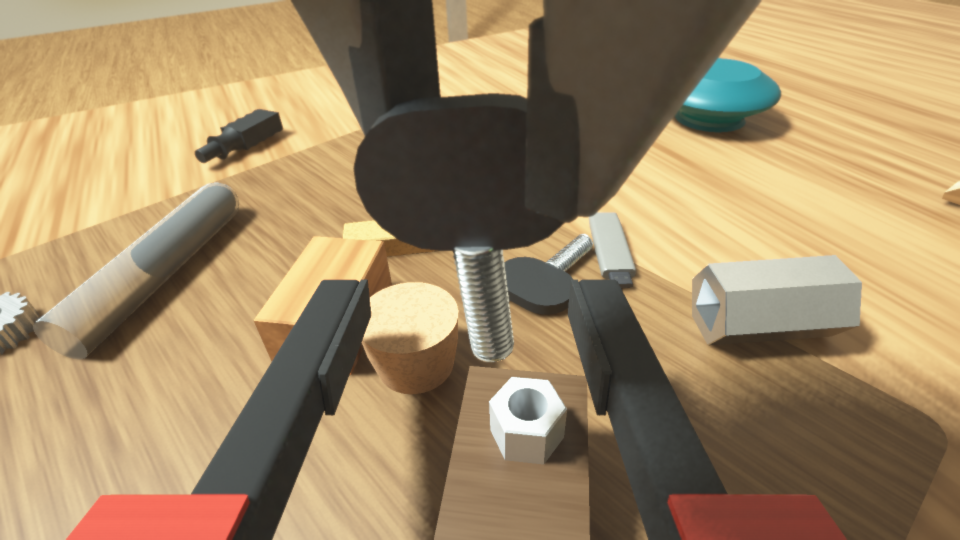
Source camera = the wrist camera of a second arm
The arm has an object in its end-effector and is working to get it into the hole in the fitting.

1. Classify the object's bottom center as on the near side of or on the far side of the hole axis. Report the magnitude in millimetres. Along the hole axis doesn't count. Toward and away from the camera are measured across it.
near side, 5.2 mm

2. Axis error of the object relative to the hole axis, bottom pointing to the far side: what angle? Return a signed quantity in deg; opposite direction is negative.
-1

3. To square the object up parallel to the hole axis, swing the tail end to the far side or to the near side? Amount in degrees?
near side, 1°

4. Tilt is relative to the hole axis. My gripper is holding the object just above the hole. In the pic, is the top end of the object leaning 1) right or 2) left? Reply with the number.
2

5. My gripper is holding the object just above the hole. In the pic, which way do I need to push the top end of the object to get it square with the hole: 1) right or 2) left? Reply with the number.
1
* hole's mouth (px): [527, 404]
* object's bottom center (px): [493, 347]
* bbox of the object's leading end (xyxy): [472, 332, 513, 363]
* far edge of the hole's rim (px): [527, 388]
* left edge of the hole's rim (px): [507, 403]
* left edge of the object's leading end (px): [472, 348]
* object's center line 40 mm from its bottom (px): [460, 144]
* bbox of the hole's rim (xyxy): [507, 388, 547, 421]
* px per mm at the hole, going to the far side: 3.8
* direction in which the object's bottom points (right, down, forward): [0.12, 0.78, 0.61]
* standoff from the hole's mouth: 23.9 mm
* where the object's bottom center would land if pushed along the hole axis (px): [495, 423]
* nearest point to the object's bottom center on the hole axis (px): [530, 327]
